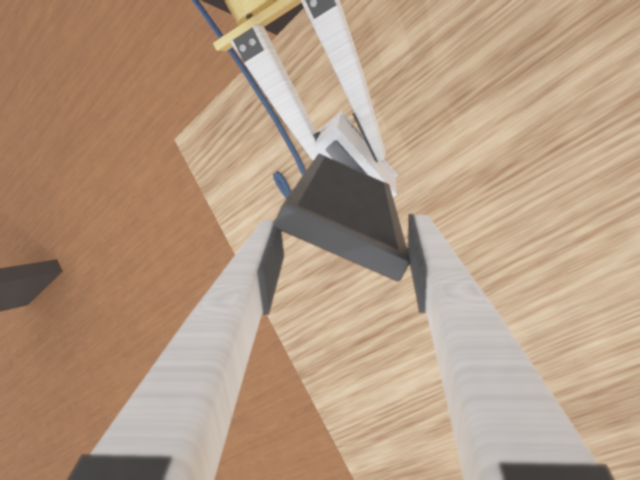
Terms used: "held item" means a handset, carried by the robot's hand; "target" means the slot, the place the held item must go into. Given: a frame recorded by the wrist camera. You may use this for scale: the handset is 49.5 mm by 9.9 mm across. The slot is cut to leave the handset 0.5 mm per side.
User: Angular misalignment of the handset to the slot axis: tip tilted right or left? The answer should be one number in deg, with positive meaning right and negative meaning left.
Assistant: 0

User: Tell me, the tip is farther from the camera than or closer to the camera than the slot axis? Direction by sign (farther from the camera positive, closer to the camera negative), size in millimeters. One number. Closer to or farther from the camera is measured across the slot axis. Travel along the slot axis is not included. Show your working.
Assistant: Tip at [351, 175], slot at [355, 171]
Gap along the axis ≈ 21.1 mm
Pushed straight in, it lands at [352, 165]
Its miss has a component of 5.9 px closer to the camera
Scale that way ≈ 1.45 px/mm
Offset = 5.9 / 1.45 = 4.1 mm
Answer: -4.1

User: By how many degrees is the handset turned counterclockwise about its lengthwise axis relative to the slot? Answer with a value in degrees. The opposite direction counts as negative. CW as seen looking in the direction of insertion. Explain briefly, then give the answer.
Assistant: Across its tip, its midline runs from [316, 160] to [385, 190]
Matched to the slot, that would run from [325, 146] to [376, 203]
So it's rolled about 24° counterclockwise
Answer: +24

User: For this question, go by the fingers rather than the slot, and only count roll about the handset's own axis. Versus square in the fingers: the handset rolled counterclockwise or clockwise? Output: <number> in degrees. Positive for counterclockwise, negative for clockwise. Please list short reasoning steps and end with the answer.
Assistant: Across its tip, its midline runs from [316, 160] to [385, 190]
Square in the fingers, that would run from [313, 176] to [389, 173]
So it's rolled about 26° clockwise
Answer: -26

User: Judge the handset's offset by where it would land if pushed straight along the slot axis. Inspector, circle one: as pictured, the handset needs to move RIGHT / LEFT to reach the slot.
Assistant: Right

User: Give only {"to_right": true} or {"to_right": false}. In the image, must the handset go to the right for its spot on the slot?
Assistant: {"to_right": true}

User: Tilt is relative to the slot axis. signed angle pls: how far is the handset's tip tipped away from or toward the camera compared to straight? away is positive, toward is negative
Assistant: +8°

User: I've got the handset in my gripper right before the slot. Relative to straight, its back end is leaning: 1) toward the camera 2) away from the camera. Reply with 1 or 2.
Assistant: 1
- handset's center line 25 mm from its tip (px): [350, 182]
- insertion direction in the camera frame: [0.12, -0.43, 0.89]
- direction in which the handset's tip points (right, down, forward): [0.10, -0.30, 0.95]
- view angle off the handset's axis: 10°
